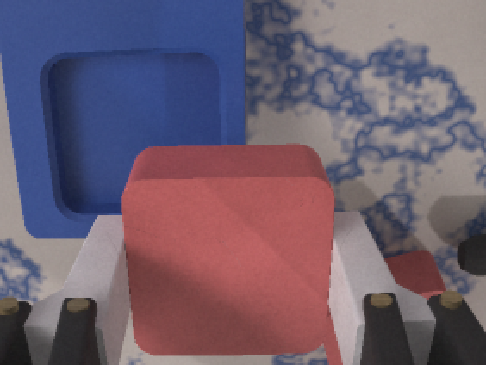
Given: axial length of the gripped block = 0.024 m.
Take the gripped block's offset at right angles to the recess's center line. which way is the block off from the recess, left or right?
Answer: right
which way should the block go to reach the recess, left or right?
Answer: left
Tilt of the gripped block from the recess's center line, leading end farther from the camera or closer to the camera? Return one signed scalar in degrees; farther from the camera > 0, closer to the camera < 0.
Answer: 2
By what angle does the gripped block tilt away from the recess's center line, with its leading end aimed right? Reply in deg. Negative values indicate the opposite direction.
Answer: 0
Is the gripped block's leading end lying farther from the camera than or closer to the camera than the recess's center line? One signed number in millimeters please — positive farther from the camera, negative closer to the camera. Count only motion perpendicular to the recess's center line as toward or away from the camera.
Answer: 14
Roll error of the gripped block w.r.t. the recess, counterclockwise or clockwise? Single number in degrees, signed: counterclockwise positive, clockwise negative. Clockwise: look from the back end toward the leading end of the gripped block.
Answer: 0
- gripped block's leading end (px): (228, 230)
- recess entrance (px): (135, 139)
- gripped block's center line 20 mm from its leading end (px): (229, 265)
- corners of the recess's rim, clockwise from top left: (44, 60), (218, 53), (222, 214), (62, 217)
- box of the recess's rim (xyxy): [44, 53, 222, 217]
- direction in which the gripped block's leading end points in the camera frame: [0.01, -0.41, 0.91]
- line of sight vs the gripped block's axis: 26°
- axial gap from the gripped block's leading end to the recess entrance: 22 mm
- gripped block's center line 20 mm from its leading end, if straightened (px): (229, 266)
